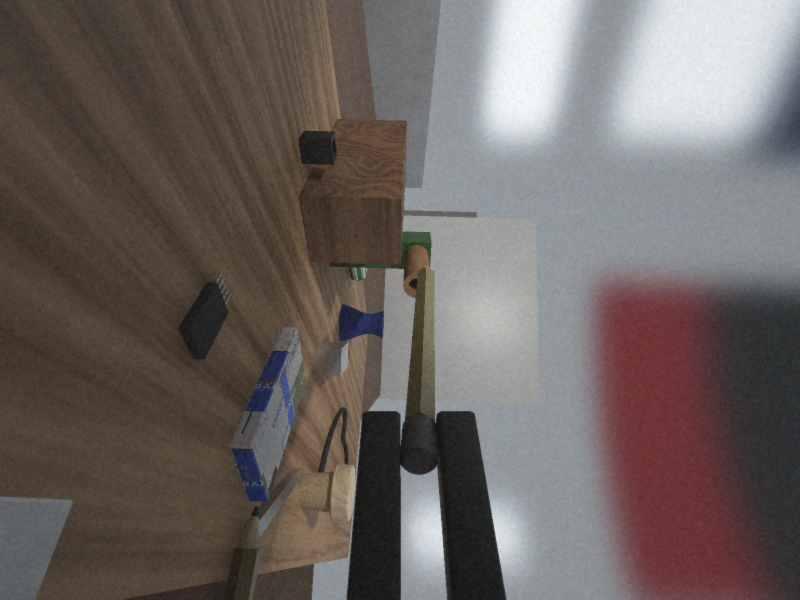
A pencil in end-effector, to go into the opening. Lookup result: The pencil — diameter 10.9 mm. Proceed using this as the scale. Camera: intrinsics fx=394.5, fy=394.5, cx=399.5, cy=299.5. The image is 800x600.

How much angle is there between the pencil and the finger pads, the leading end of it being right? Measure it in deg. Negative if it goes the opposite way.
4
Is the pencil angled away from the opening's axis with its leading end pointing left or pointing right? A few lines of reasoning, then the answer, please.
Leading end at (426, 265)
50 mm back along its center line: (424, 303)
If it were straight, that would be at (429, 304)
The difference has a component of 4.5 px left
At about 1.99 px/mm, that's 4.5 / 1.99 = 2.3 mm
Its rear end leans asin(2.3 / 50) = 3° that way, so its leading end points right
So: right
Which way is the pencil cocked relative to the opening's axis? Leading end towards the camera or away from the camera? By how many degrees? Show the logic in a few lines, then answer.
Leading end at (426, 265)
50 mm back along its center line: (424, 303)
If it were straight, that would be at (429, 304)
The difference has a component of 1.4 px towards the camera
At about 1.74 px/mm, that's 1.4 / 1.74 = 0.8 mm
Its rear end leans asin(0.8 / 50) = 1° that way, so its leading end points away from the camera
So: 1° away
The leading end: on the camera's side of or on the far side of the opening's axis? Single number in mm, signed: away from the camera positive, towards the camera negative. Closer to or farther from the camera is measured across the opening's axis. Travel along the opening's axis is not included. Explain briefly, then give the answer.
Leading end at (426, 265), opening at (417, 285)
Gap along the axis ≈ 26.1 mm
Pushed straight in, it lands at (425, 250)
Its miss has a component of 35.0 px towards the camera
Scale that way ≈ 1.33 px/mm
Offset = 35.0 / 1.33 = 26.3 mm
So: -26.3
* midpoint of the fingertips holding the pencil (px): (417, 422)
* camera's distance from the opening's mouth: 27.9 cm
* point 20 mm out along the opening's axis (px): (417, 299)
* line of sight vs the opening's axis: 26°
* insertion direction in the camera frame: [0.03, -0.47, 0.88]
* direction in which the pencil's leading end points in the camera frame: [0.07, -0.46, 0.89]
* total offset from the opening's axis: 27.1 mm
